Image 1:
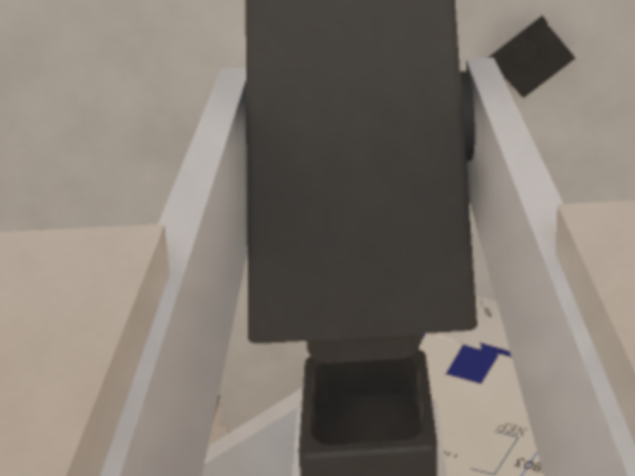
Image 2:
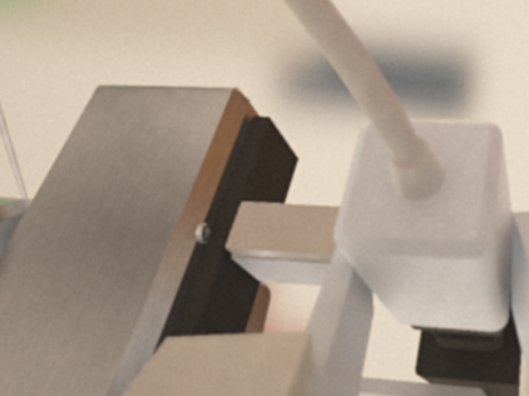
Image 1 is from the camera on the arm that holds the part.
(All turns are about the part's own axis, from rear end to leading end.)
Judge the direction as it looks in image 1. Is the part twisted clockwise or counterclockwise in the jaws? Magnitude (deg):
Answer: 0.0°
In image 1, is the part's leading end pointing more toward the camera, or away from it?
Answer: away
